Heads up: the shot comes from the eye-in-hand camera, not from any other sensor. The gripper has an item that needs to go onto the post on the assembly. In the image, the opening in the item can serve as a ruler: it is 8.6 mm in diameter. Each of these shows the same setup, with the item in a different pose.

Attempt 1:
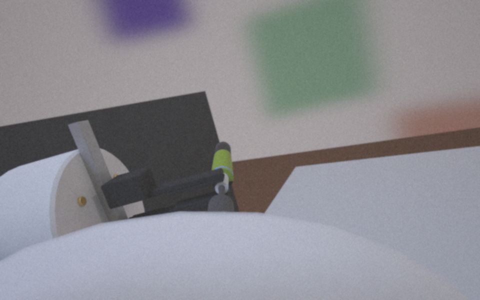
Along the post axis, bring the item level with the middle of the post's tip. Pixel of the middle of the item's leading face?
[221, 195]

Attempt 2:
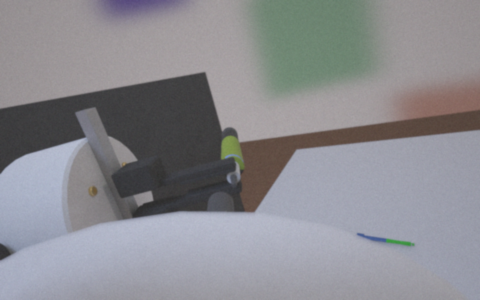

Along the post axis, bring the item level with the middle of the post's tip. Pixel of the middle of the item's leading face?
[221, 192]

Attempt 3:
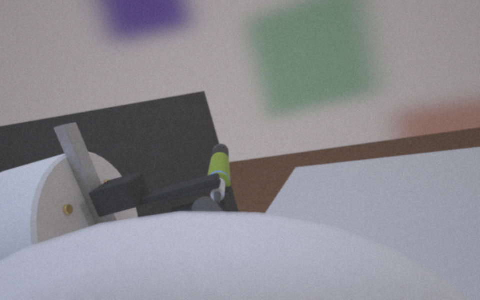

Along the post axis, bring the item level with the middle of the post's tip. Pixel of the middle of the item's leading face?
[204, 204]

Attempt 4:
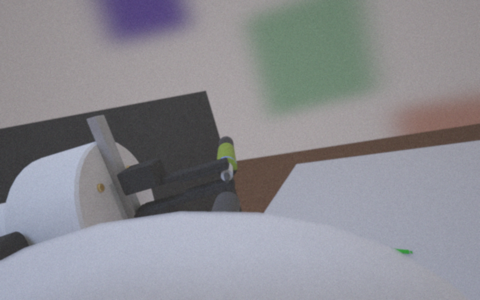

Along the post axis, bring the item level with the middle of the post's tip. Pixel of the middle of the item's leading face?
[227, 183]

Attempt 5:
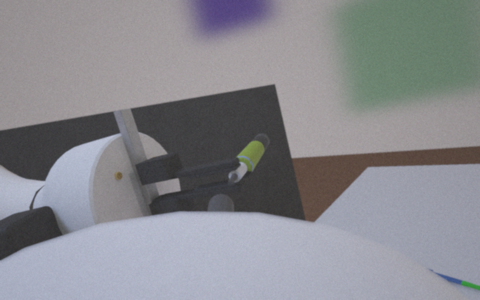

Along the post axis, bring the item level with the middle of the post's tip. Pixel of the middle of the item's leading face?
[232, 189]

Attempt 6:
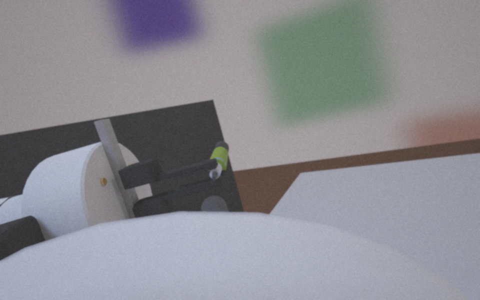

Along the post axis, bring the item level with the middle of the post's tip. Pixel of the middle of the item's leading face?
[219, 179]

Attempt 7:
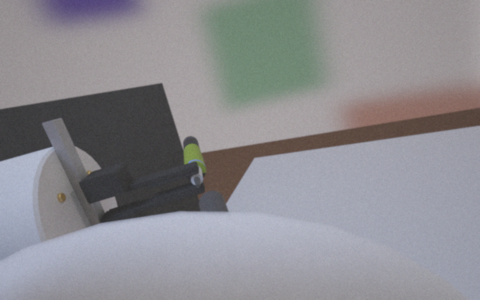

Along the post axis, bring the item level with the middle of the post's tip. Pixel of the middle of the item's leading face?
[205, 179]

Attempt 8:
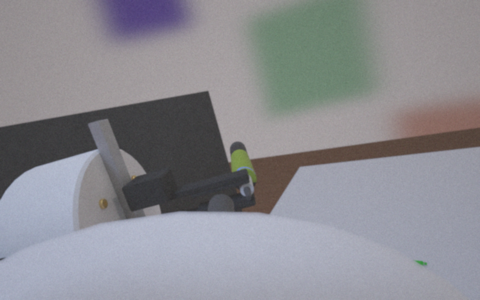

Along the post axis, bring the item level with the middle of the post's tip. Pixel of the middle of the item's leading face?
[221, 200]
